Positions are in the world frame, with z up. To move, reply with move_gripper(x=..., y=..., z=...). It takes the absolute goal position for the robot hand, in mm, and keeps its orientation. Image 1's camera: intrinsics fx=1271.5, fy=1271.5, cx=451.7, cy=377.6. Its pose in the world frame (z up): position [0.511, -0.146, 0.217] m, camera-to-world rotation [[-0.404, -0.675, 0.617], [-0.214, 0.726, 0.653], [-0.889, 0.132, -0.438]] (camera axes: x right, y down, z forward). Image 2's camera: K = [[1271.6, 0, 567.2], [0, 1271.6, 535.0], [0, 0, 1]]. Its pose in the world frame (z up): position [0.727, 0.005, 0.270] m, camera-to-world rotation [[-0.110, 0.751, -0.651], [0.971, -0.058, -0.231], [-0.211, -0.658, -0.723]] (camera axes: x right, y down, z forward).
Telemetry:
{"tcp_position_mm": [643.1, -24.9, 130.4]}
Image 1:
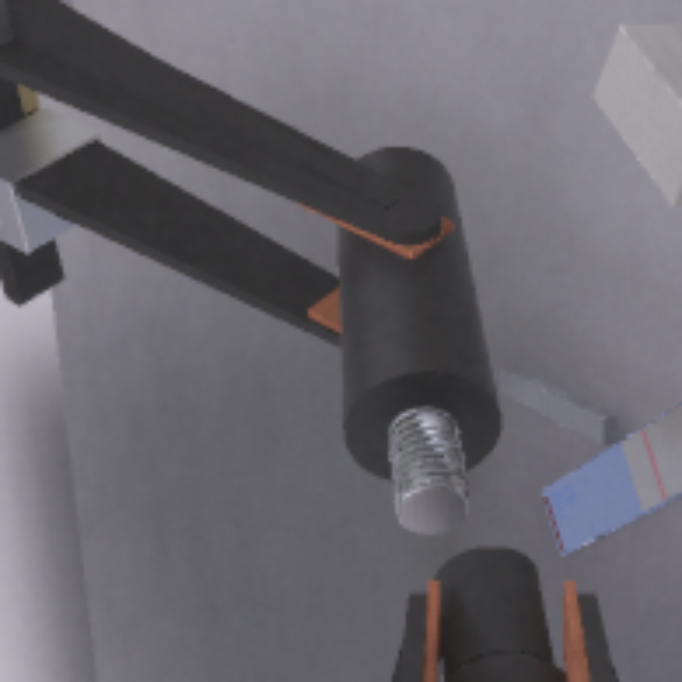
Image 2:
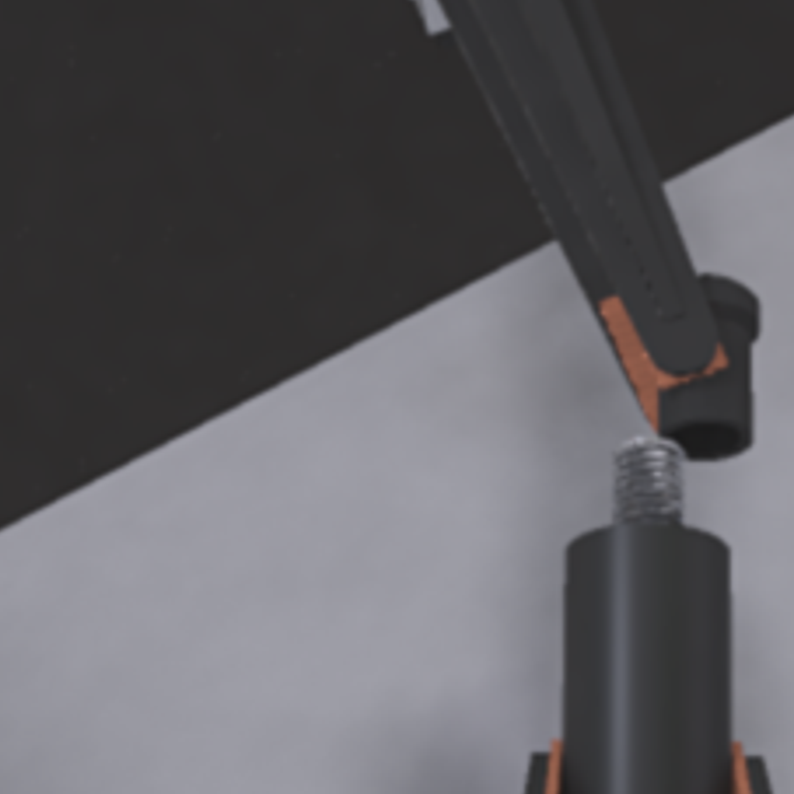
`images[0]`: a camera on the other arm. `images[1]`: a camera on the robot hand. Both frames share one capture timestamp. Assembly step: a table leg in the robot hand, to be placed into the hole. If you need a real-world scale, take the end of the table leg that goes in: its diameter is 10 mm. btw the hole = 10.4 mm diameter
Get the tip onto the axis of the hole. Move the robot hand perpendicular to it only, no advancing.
move_gripper(x=640.4, y=-18.0, z=122.7)
